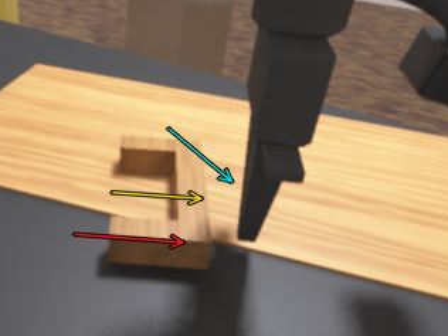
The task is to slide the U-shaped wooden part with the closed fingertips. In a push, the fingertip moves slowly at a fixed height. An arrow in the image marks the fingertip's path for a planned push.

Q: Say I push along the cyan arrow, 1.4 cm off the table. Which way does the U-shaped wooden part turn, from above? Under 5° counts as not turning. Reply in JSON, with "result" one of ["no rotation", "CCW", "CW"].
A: {"result": "CW"}
